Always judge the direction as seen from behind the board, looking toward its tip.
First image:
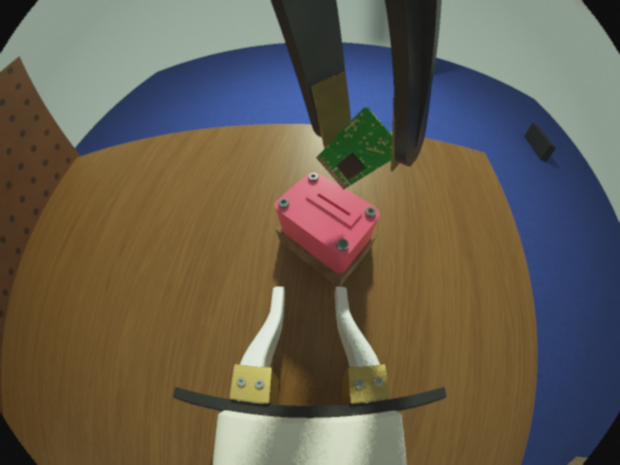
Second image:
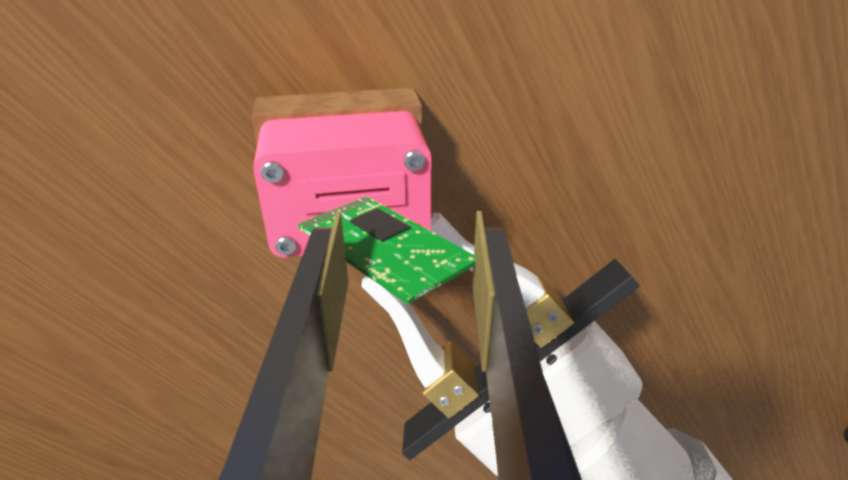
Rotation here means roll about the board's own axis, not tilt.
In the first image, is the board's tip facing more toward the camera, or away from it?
Away
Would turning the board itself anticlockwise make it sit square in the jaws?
No
